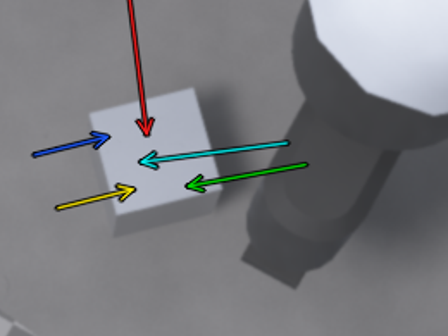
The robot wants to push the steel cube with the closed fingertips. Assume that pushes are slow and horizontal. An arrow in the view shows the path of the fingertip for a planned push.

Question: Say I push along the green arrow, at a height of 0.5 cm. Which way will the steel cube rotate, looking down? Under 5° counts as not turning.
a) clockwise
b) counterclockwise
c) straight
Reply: a
